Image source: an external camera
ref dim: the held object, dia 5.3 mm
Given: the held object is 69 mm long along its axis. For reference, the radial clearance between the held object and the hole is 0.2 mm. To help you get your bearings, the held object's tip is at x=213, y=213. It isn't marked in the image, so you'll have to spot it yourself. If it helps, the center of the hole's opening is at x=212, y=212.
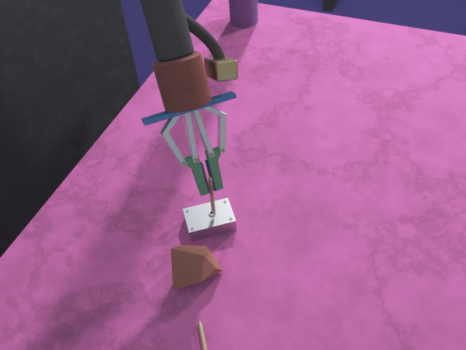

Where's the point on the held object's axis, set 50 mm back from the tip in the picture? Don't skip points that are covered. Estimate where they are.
x=211, y=188
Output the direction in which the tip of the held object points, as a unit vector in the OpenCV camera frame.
[0.04, 0.69, 0.73]
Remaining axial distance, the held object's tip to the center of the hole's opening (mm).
2.3 mm
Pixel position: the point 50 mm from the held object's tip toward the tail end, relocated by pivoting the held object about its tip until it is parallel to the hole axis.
x=210, y=189
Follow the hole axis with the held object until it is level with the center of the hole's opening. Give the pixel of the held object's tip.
x=213, y=214
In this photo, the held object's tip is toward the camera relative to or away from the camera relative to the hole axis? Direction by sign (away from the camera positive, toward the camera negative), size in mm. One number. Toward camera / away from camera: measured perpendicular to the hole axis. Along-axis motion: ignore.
-4.2
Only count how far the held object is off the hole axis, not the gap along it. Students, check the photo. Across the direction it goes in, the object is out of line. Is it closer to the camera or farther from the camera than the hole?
Closer
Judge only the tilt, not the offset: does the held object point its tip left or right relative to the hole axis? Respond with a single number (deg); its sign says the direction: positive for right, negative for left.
-0.4
